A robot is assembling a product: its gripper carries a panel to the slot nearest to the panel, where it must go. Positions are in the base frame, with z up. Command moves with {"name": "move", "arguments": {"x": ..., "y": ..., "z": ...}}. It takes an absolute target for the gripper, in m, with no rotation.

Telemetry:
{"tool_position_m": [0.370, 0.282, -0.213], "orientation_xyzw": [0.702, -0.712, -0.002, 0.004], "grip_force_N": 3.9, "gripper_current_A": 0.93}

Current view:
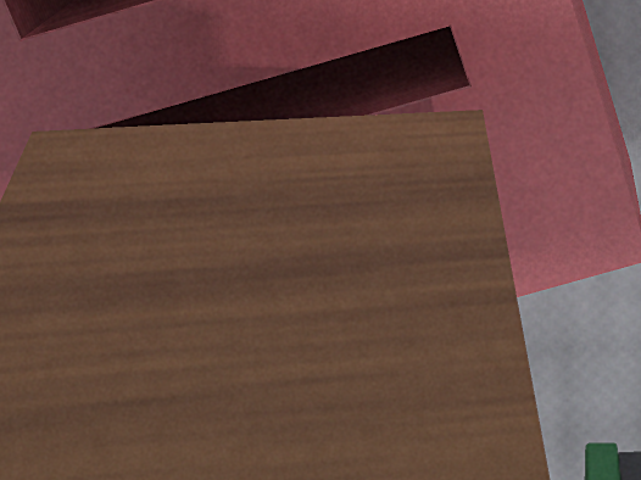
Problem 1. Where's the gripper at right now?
[0.370, 0.282, -0.213]
